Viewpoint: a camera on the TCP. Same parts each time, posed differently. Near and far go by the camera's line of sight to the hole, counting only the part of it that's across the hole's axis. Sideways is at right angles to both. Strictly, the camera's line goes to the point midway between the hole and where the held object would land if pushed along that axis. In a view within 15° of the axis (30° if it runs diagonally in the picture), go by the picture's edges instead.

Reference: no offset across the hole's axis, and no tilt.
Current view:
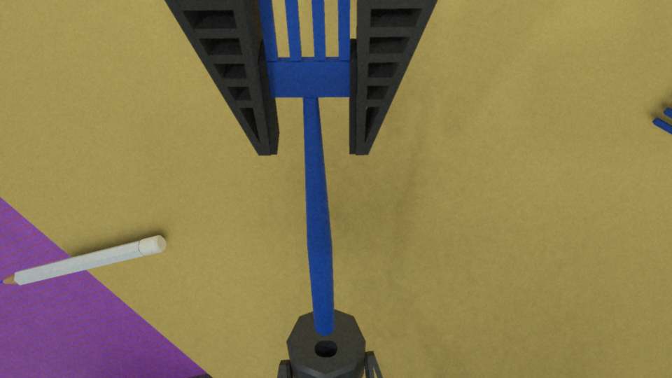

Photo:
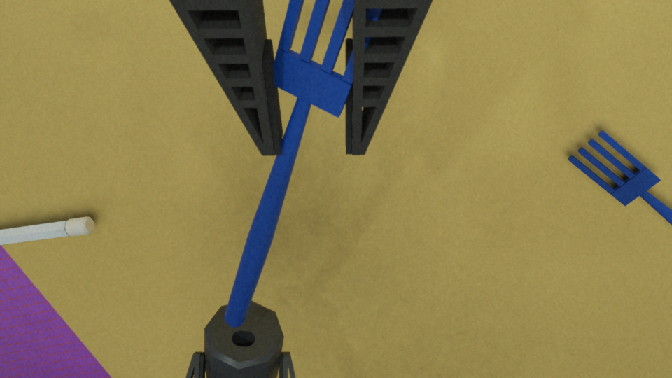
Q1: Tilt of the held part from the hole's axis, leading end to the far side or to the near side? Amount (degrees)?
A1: Far side, 7 deg

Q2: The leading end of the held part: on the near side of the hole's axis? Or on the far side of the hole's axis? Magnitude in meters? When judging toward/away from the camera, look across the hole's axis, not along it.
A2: Near side, 0.003 m

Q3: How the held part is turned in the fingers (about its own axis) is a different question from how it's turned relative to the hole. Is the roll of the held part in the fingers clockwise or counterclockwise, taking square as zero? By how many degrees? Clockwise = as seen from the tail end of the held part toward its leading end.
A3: Clockwise, 21 deg

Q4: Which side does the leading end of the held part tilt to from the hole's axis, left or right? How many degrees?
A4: Left, 7 deg

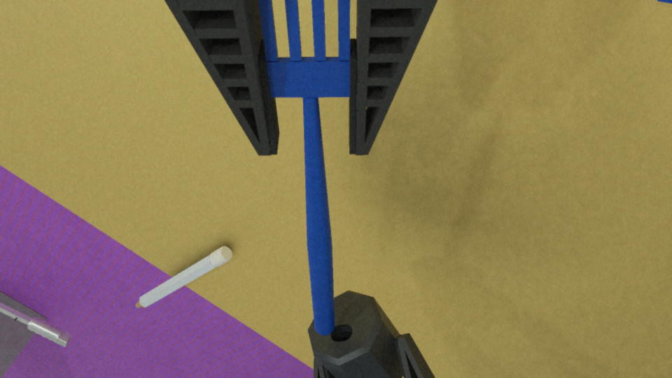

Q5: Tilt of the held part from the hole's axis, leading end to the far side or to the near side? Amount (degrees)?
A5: Far side, 17 deg

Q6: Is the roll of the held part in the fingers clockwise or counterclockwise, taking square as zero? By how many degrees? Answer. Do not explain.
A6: 0 deg

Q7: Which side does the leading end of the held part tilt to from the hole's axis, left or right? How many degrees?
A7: Left, 17 deg

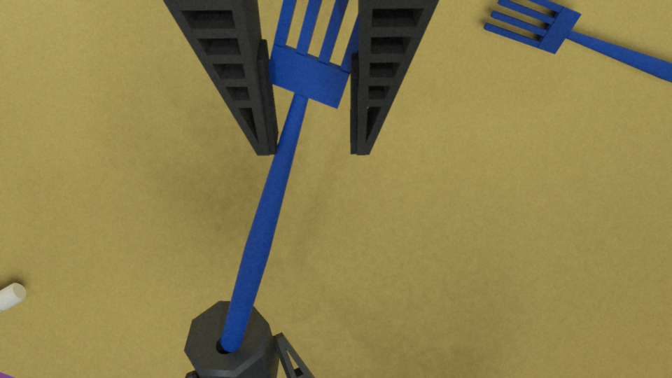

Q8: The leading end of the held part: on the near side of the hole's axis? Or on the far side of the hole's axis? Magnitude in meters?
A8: Near side, 0.002 m

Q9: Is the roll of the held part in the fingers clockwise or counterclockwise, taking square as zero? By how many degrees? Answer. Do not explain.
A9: Clockwise, 14 deg

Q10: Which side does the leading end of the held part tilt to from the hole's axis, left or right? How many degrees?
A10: Left, 19 deg

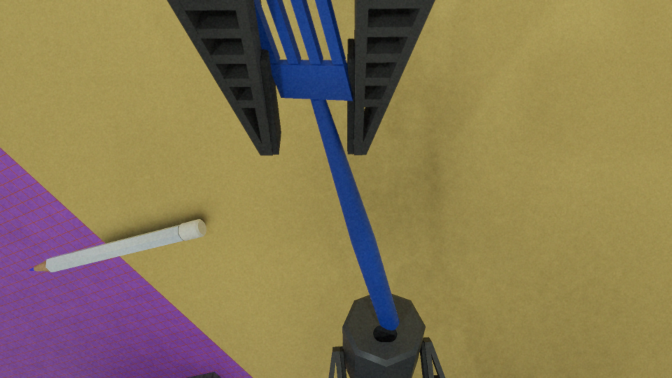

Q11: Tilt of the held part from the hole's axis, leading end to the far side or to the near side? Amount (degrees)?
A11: Far side, 3 deg

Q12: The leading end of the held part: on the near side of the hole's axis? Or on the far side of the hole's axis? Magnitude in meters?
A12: Far side, 0.001 m

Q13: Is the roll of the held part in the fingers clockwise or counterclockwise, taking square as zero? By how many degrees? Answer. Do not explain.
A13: Clockwise, 18 deg

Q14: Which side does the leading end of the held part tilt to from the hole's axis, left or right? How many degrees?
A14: Right, 12 deg

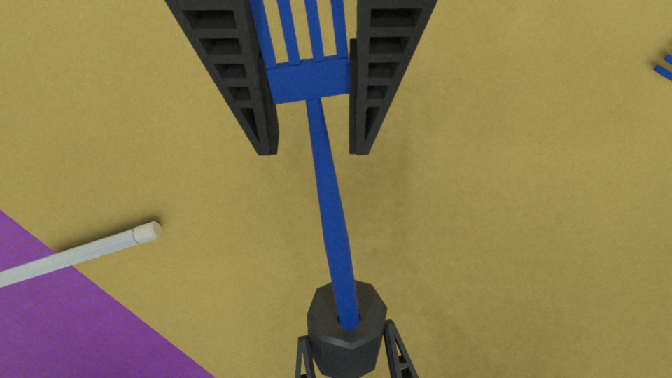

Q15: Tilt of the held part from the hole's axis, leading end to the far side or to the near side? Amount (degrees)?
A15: Far side, 2 deg

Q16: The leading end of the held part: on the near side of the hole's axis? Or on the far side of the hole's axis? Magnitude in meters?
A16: Near side, 0.005 m

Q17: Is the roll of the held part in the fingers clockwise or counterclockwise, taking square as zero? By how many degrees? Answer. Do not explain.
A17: Counterclockwise, 7 deg

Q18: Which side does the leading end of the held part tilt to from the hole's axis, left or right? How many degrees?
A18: Right, 6 deg
